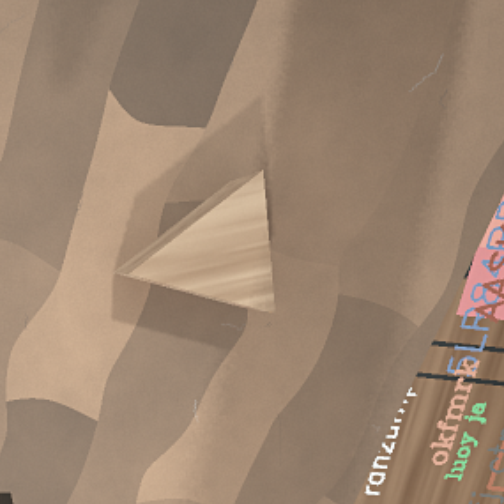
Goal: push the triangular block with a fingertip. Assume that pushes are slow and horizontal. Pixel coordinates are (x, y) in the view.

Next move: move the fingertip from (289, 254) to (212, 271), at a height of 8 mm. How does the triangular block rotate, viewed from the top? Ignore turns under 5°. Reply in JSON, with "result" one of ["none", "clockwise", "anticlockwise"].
{"result": "clockwise"}
